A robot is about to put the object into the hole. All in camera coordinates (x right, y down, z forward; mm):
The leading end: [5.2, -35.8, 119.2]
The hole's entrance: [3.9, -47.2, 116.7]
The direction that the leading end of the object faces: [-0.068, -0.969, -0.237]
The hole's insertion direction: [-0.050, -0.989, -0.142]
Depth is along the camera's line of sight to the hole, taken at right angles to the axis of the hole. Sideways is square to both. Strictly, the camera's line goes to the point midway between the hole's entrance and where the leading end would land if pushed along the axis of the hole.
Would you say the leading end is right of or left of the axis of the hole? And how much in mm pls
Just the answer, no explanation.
1 mm right
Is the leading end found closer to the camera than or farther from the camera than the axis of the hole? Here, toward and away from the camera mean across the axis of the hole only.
farther
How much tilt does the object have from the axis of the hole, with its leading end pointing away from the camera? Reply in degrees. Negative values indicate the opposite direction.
-6
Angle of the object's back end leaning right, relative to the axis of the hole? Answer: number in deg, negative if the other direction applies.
1
